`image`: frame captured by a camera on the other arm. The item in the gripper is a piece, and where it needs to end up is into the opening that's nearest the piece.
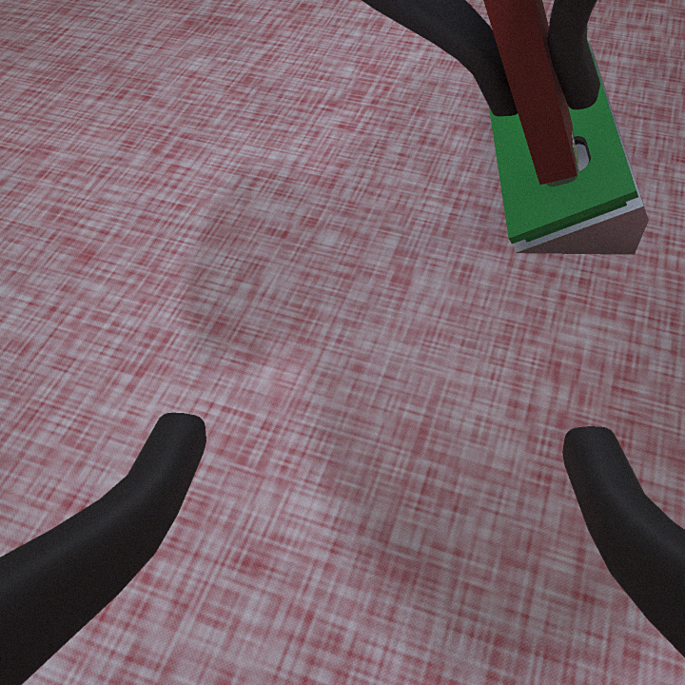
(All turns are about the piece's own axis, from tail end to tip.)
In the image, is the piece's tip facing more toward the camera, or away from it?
Away
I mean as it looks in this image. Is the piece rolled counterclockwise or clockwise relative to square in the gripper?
Counterclockwise
